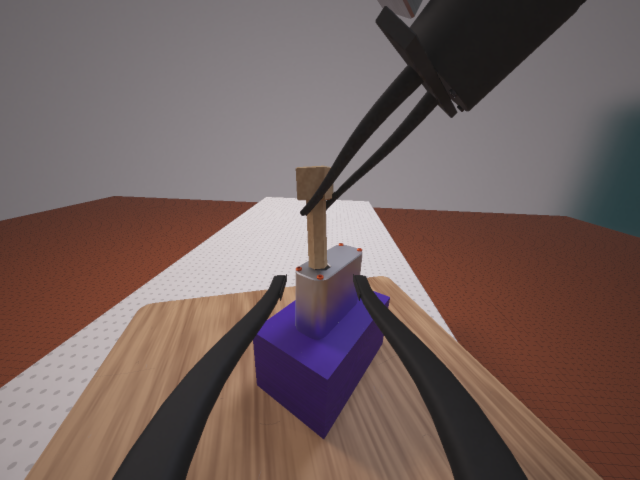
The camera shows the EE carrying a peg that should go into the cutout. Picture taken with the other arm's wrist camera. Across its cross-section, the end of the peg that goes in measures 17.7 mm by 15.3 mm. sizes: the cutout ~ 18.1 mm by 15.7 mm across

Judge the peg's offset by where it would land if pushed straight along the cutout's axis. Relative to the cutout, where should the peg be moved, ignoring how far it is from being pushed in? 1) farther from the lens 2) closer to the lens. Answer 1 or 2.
1
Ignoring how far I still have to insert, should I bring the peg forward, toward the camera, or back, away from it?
I should bring it back.
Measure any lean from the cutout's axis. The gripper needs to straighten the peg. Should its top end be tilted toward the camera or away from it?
toward
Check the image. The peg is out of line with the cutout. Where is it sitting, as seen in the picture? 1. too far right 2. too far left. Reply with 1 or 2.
2
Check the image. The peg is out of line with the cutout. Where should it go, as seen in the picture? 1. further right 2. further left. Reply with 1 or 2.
1
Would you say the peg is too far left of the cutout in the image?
Yes
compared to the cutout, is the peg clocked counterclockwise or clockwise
counterclockwise
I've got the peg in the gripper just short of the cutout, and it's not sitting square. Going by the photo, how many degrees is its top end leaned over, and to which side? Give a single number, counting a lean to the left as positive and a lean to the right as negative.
4°
